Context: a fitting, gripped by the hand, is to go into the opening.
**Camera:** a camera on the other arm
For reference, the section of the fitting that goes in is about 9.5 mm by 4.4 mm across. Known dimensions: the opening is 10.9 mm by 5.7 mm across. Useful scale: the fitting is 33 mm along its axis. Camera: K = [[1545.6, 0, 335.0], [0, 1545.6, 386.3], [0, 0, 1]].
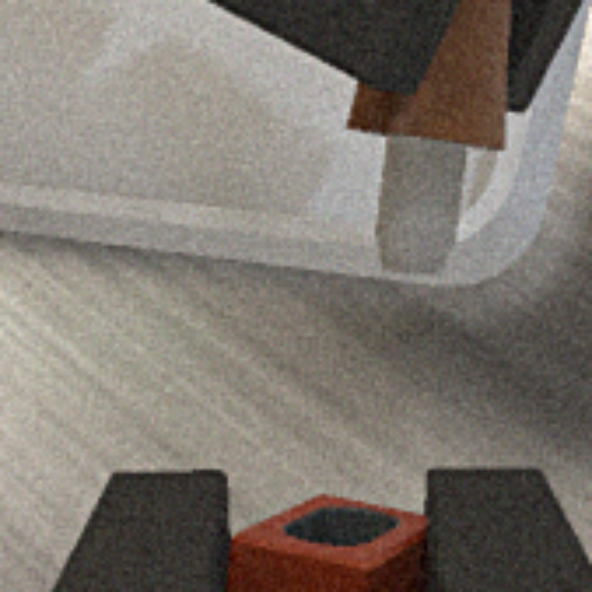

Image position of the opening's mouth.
[342, 525]

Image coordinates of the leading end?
[411, 272]

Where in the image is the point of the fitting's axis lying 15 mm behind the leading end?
[437, 69]

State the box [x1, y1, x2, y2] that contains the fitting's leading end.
[382, 269, 440, 275]

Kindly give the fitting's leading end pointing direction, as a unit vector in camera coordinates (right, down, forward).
[-0.12, 0.98, 0.14]

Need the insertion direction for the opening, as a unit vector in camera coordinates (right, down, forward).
[-0.11, 0.98, 0.17]

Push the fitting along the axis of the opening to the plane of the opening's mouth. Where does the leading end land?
[386, 485]

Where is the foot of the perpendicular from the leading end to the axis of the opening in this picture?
[369, 285]

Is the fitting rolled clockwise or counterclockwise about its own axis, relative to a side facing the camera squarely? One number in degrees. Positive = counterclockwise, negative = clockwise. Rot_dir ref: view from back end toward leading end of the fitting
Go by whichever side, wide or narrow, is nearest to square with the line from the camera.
-19

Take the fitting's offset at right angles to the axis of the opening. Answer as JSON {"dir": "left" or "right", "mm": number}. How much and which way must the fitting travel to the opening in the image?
{"dir": "left", "mm": 2.8}

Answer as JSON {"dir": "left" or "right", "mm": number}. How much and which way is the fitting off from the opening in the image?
{"dir": "right", "mm": 2.8}

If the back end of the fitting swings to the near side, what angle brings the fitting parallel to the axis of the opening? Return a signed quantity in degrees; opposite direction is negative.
2

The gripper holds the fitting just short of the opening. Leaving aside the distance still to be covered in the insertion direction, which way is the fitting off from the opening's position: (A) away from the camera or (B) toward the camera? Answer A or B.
A

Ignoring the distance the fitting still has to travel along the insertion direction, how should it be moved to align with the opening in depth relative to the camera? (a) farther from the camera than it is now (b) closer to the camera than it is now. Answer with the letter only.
b
